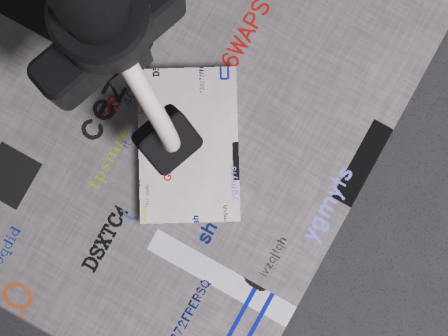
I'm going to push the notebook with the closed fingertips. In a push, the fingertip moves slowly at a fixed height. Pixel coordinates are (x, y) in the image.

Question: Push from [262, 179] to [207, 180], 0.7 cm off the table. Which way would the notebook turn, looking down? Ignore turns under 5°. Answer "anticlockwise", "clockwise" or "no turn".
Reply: clockwise
